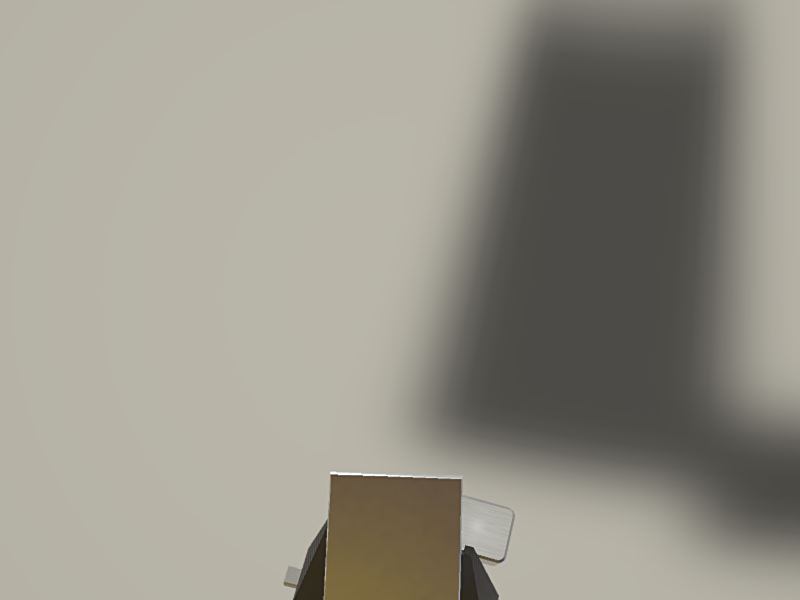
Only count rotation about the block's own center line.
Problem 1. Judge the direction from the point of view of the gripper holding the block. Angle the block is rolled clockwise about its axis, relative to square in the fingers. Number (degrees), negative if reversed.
10.8

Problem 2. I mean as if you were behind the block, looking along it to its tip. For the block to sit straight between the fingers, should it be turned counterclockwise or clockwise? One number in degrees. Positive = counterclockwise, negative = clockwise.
10.8
